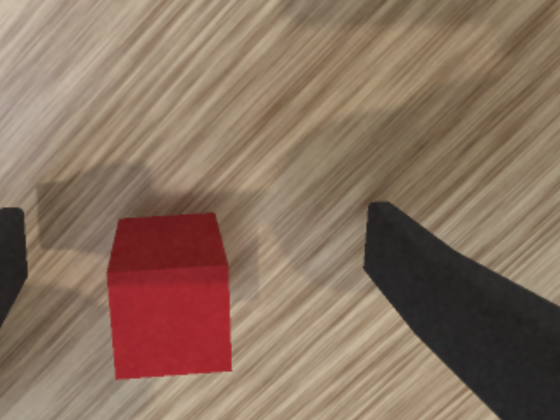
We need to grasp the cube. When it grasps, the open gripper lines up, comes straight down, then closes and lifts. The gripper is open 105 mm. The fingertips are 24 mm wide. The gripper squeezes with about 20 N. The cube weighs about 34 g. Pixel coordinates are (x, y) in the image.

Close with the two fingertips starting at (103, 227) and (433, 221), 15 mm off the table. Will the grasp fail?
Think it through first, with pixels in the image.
Way in: clear.
The fingers overlap it by 18 mm from their tips.
They meet a corner or a slope.
That's too steep for friction to hold.
Answer: Yes
